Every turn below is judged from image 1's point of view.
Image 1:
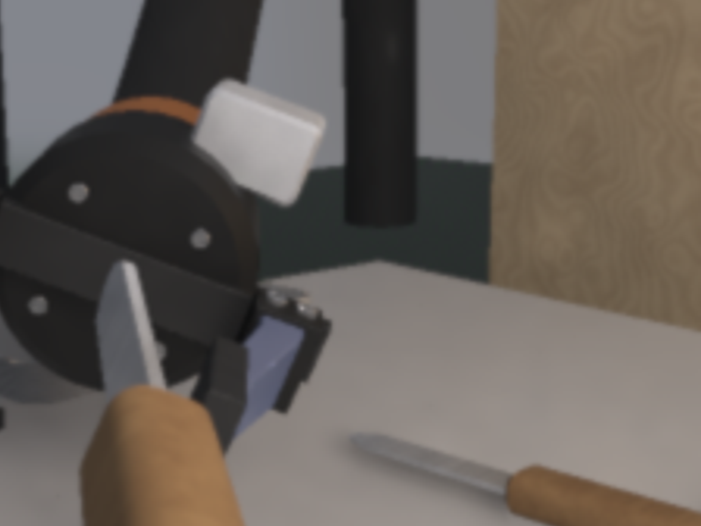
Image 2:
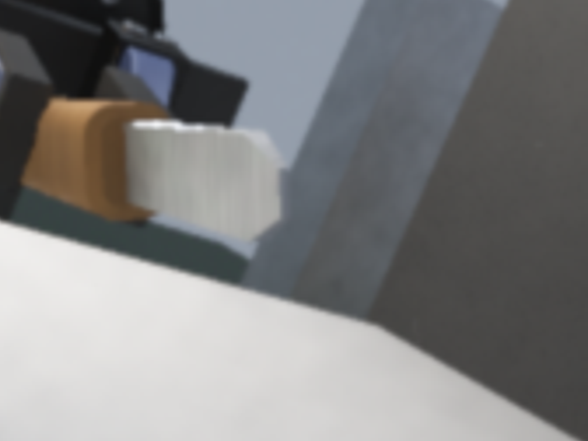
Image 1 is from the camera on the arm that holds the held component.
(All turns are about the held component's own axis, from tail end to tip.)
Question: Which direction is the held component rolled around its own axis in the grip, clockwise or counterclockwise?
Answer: clockwise

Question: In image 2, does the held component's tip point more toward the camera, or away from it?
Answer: toward
